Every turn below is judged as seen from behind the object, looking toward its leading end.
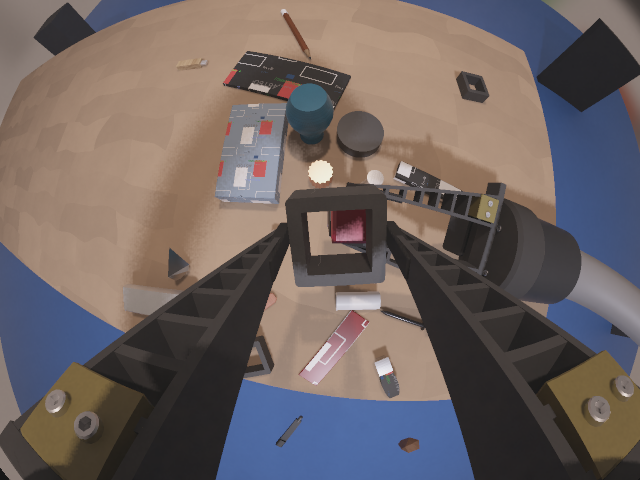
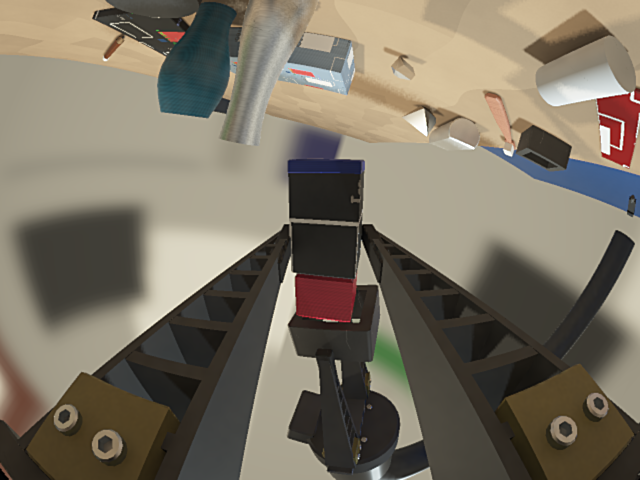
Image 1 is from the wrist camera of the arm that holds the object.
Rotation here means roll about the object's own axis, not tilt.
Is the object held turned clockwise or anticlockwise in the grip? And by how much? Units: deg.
Anticlockwise, 2°
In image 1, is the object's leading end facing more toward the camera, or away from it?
Away
